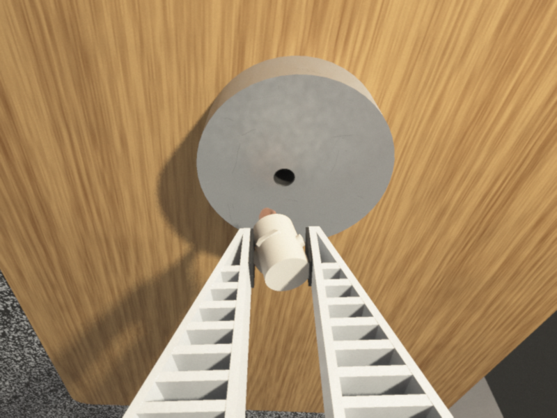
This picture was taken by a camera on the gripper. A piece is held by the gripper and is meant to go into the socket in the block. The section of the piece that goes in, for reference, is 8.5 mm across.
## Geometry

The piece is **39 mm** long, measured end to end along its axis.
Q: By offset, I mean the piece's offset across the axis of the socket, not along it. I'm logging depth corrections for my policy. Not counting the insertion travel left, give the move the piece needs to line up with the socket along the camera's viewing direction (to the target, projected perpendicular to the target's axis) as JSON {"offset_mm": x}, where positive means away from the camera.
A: {"offset_mm": -9.5}

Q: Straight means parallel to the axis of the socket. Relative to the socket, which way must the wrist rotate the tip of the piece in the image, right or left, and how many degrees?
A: Right, 13 degrees

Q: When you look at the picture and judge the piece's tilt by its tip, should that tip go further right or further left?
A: The tip should go further right.

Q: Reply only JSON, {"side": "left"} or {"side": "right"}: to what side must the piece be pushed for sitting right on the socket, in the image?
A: {"side": "right"}
